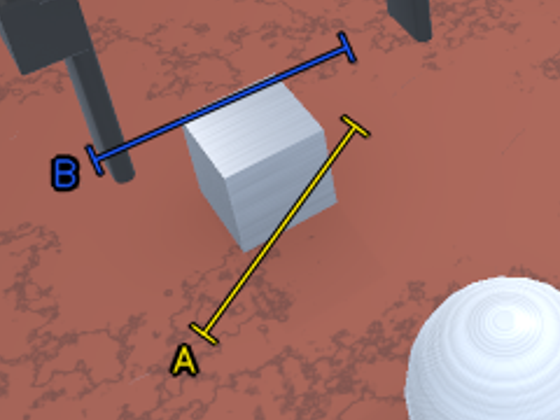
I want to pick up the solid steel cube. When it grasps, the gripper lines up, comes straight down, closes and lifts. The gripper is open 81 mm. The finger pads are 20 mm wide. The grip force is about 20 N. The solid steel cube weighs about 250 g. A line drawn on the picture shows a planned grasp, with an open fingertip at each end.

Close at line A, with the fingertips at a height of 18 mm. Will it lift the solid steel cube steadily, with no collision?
No.
